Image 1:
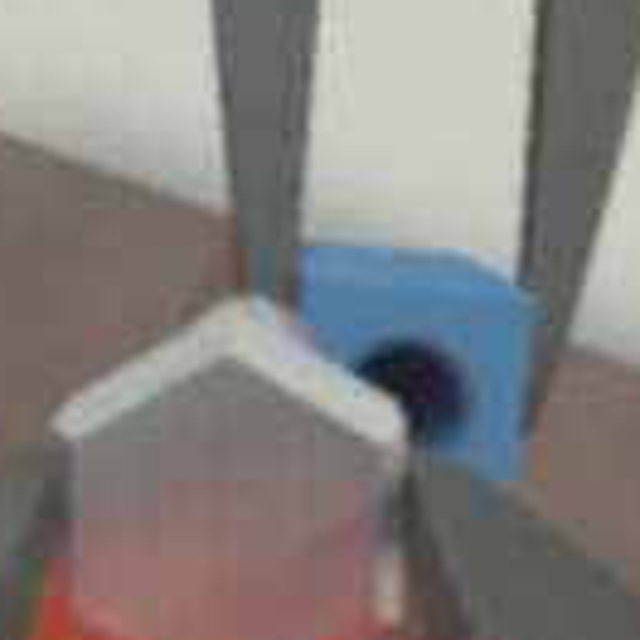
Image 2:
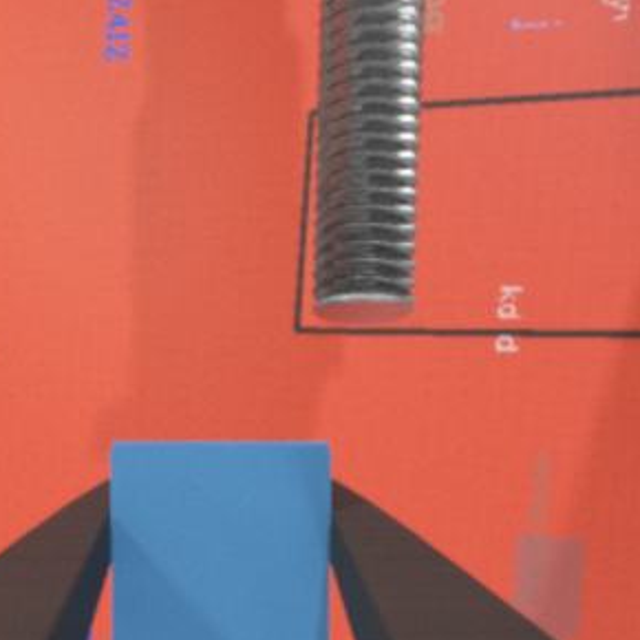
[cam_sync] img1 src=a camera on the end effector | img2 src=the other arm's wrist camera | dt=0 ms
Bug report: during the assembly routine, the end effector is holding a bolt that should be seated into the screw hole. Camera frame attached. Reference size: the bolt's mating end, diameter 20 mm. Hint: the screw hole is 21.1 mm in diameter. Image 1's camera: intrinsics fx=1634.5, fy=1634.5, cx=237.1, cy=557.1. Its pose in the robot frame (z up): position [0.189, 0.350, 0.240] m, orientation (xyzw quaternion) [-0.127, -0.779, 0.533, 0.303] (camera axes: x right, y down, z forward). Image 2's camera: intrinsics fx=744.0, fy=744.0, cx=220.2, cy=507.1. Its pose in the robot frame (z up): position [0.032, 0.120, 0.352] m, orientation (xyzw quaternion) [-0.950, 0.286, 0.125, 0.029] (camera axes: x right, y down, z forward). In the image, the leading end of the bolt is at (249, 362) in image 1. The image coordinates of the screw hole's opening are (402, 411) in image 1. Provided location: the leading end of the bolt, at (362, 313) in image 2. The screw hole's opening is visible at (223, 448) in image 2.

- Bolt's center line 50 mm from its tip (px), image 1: (241, 422)
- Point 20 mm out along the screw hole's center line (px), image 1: (414, 433)
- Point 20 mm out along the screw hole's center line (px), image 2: (223, 349)
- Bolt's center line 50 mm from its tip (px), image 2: (370, 48)
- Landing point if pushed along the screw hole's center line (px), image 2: (362, 445)
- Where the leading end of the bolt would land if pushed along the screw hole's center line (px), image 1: (248, 340)
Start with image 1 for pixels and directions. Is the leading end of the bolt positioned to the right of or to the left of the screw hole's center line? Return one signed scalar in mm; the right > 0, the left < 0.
-26
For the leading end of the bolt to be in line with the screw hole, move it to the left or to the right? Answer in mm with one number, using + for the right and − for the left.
26
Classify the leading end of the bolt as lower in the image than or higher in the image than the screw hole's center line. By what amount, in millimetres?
Higher, 12 mm
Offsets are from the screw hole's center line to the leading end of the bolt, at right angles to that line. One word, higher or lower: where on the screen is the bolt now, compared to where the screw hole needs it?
higher
